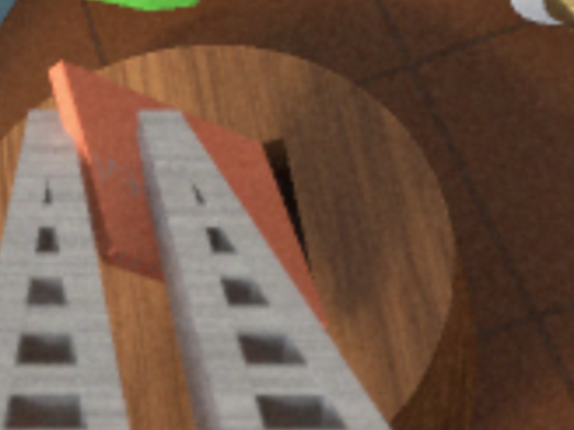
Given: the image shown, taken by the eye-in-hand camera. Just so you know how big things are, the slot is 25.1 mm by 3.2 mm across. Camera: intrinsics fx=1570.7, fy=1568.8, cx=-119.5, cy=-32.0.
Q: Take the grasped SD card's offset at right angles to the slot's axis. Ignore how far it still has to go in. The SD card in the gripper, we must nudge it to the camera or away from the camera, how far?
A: Away from the camera, 2.0 mm.
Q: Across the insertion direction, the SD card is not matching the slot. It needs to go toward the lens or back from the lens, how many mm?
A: Back from the lens, 2.0 mm.
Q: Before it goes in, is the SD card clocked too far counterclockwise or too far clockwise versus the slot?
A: counterclockwise
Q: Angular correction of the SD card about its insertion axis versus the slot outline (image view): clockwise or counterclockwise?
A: clockwise
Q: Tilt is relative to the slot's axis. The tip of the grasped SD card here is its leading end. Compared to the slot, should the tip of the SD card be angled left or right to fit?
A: Left.
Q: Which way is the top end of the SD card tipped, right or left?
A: It's tipped left.
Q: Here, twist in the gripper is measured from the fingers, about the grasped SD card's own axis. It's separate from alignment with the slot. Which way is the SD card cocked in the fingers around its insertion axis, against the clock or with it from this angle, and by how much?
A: Against the clock, 12.7°
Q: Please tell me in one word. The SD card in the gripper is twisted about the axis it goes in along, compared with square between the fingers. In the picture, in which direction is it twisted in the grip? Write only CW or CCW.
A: CCW
